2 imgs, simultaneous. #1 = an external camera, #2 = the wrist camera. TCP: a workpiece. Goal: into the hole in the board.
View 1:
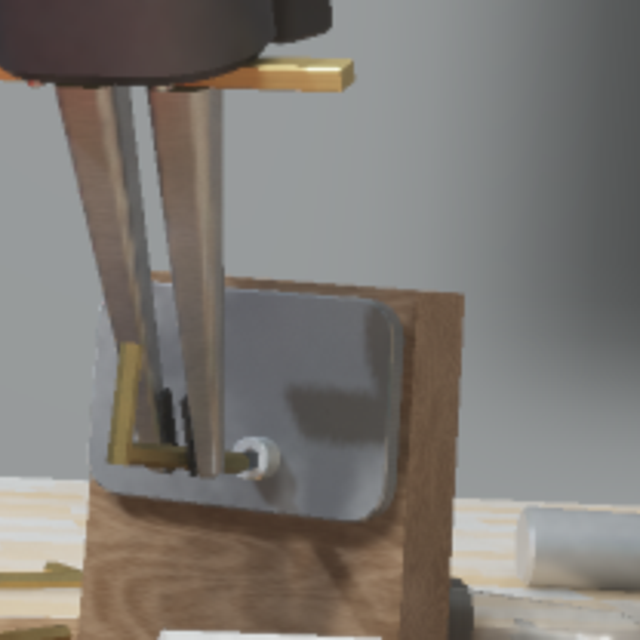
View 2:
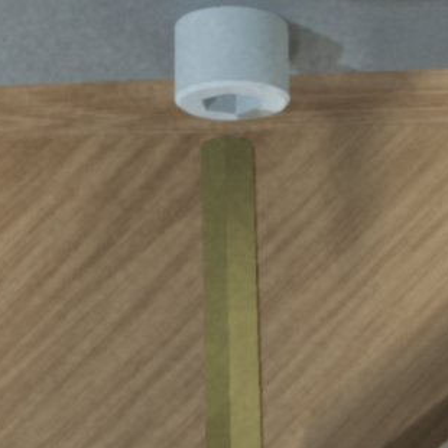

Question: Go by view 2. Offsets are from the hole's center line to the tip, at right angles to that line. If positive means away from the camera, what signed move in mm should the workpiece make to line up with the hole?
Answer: -1.0 mm
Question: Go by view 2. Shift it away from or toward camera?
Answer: Toward
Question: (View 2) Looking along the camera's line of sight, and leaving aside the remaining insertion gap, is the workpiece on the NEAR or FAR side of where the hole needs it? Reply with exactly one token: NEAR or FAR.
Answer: FAR
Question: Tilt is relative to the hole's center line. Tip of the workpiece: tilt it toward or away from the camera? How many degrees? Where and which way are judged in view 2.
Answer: Toward, 5.0°
